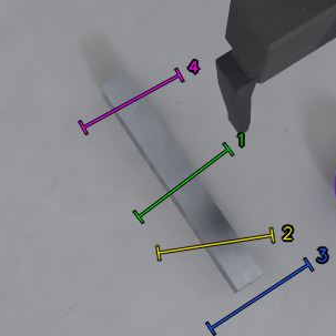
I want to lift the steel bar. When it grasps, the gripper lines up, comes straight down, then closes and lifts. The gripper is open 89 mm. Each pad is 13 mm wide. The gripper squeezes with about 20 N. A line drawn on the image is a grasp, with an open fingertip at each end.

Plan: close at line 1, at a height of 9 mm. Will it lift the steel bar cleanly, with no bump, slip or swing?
Yes.
